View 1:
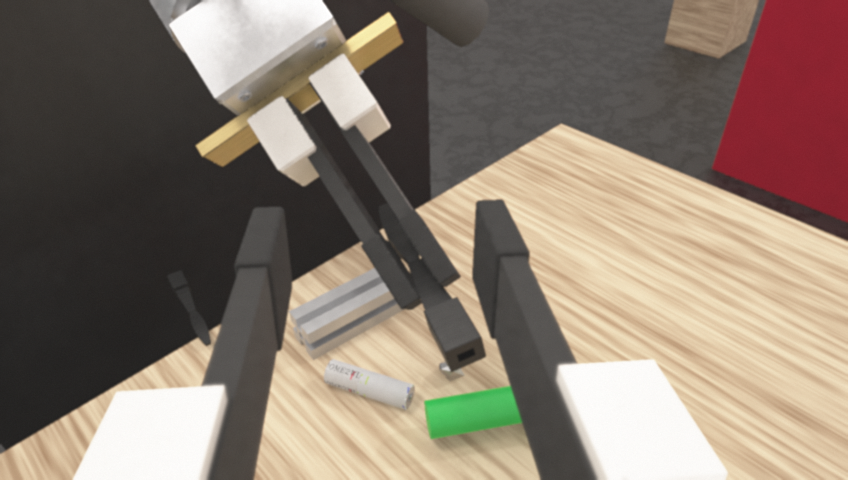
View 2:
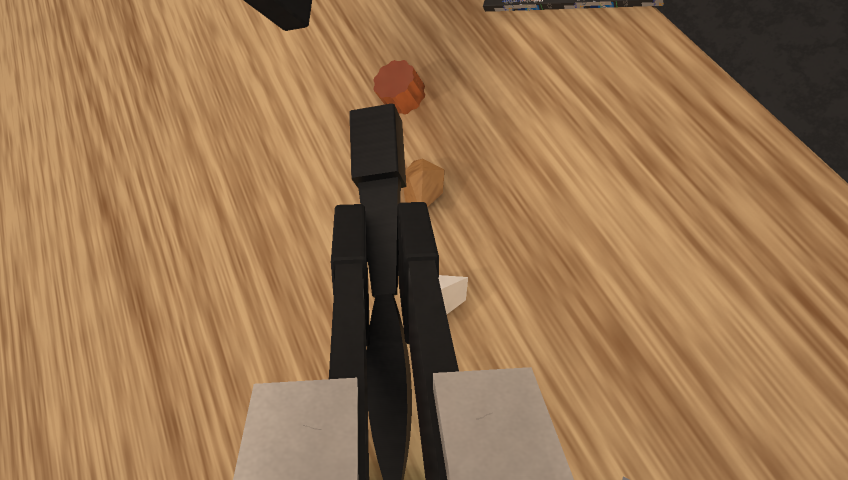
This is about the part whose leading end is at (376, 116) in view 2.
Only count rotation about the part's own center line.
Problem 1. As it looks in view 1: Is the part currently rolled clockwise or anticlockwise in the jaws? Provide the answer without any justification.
clockwise
